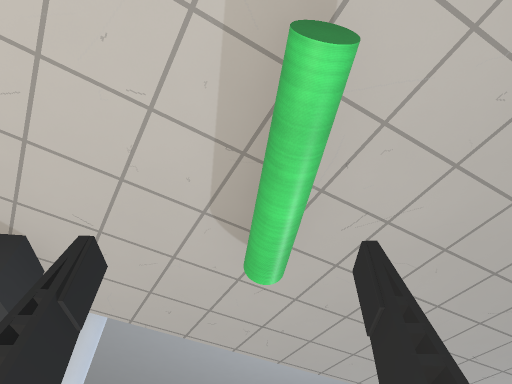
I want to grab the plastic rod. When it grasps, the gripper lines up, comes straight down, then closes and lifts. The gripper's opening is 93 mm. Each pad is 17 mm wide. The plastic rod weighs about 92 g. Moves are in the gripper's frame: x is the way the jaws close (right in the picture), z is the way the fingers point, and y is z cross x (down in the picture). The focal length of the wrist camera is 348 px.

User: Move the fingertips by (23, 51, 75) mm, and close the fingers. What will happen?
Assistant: It's held firmly, and lifts cleanly.

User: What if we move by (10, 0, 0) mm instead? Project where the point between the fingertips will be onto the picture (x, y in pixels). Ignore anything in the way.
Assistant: (254, 254)

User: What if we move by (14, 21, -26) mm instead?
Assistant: (264, 351)

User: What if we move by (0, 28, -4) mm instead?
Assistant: (231, 303)

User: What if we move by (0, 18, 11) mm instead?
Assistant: (232, 260)
